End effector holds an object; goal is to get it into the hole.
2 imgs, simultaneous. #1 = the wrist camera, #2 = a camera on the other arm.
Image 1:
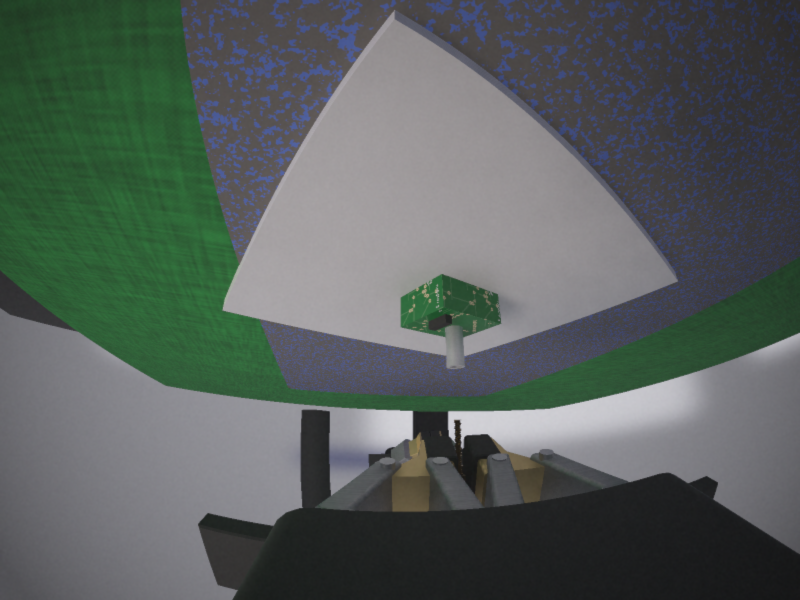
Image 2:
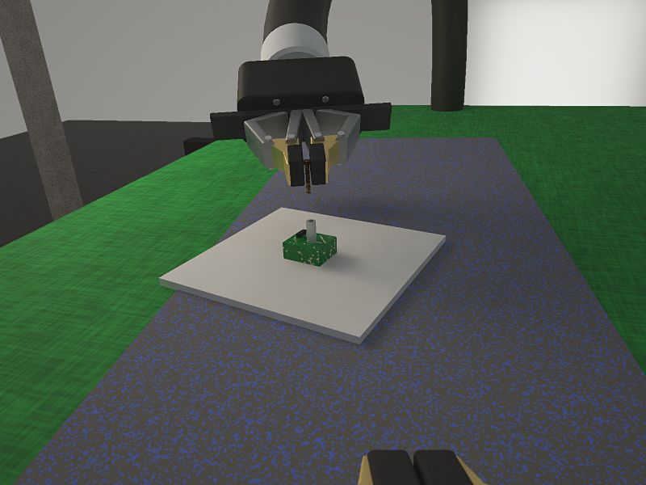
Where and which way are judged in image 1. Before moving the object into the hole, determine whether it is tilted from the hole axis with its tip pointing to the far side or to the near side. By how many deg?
0 deg
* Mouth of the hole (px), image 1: [455, 367]
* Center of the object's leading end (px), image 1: [457, 419]
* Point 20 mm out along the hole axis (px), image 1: [457, 421]
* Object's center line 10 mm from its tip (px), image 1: [458, 447]
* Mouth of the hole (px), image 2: [310, 221]
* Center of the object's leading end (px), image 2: [308, 193]
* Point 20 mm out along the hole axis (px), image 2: [309, 192]
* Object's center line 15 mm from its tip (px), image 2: [307, 171]
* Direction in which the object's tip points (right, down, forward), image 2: [0.04, 0.91, 0.42]
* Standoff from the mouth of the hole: 19.3 mm
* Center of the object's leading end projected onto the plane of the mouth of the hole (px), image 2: [310, 220]
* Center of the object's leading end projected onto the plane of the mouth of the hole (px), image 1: [455, 366]
